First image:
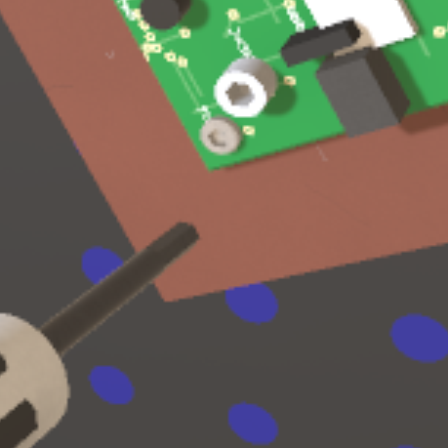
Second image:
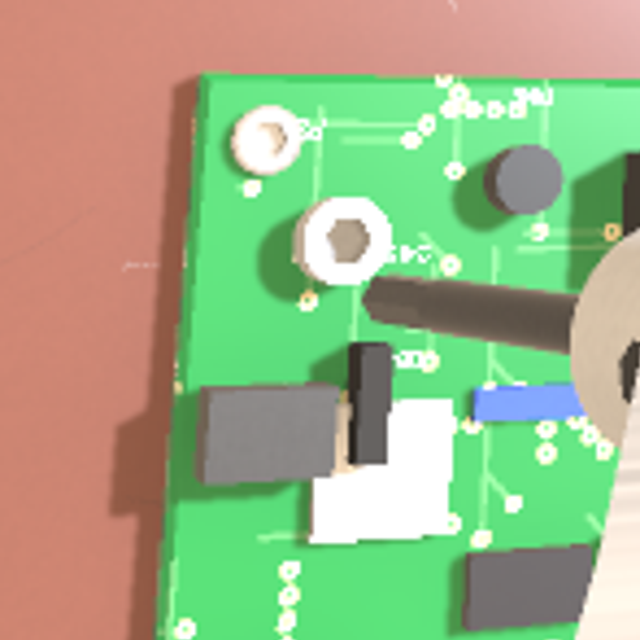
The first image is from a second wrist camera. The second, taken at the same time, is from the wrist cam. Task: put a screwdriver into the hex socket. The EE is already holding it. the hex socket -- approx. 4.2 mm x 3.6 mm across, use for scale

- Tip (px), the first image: x=186, y=234
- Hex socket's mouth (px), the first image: x=240, y=94
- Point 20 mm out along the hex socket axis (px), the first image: x=189, y=160
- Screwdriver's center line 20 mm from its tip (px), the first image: x=109, y=294
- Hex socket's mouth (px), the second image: x=347, y=240
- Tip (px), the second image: x=383, y=297
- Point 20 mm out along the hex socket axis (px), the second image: x=399, y=244
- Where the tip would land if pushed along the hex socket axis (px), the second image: x=297, y=282
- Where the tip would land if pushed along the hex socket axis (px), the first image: x=273, y=111
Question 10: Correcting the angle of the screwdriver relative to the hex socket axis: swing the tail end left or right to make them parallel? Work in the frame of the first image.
Right
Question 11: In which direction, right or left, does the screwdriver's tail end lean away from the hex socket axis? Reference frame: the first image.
Left
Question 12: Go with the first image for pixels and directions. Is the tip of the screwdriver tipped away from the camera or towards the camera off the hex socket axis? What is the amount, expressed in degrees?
7 degrees away
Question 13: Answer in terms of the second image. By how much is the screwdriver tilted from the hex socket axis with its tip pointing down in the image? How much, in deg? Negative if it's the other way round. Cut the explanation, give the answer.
-1
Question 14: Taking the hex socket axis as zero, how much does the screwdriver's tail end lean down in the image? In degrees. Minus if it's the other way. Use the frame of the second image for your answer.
1
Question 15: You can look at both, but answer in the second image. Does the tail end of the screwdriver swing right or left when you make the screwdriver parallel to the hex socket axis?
Left
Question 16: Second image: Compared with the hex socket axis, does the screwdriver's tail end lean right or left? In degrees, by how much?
11 degrees right
